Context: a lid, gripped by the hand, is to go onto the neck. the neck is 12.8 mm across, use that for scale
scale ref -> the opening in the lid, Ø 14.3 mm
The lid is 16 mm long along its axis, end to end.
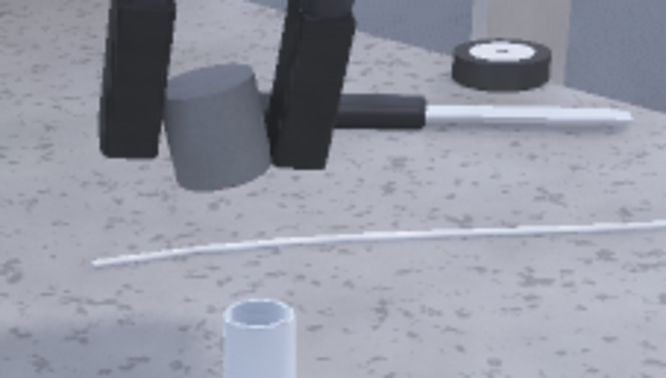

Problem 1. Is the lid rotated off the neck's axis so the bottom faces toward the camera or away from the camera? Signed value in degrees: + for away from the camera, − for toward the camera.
0
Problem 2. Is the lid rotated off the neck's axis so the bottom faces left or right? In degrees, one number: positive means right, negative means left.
10
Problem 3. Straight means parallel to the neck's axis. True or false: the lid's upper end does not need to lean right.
false
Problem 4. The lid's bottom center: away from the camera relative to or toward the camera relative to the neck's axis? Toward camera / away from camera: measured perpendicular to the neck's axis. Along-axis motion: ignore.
Away
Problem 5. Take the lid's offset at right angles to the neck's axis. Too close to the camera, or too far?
Too far.
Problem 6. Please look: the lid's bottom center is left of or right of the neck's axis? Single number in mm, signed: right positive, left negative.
-5.4
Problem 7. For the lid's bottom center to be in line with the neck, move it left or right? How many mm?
Right, 5.4 mm
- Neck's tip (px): (258, 313)
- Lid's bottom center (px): (224, 172)
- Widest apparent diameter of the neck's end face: 71 px
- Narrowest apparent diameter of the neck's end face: 30 px
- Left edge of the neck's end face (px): (223, 313)
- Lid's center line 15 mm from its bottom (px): (206, 89)
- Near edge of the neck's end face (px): (259, 328)
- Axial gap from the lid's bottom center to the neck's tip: 25.9 mm
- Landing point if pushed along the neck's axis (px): (228, 309)
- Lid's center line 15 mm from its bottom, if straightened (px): (222, 87)
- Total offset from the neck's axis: 5.7 mm
